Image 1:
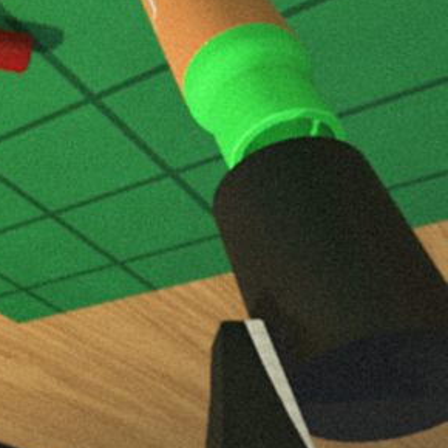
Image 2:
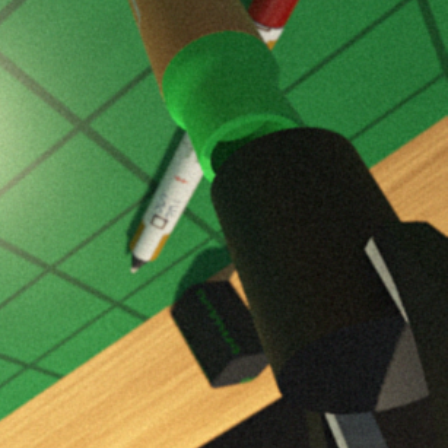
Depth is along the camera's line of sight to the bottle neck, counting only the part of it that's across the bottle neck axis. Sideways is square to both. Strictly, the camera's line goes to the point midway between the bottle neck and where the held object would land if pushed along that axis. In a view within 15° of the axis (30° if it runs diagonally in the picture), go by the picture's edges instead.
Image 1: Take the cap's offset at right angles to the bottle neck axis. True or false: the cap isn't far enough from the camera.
False

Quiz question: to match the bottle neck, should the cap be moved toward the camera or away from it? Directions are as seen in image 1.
Toward it

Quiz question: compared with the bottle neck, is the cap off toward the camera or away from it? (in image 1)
Away from it

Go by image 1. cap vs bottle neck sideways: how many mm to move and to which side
2 mm, right
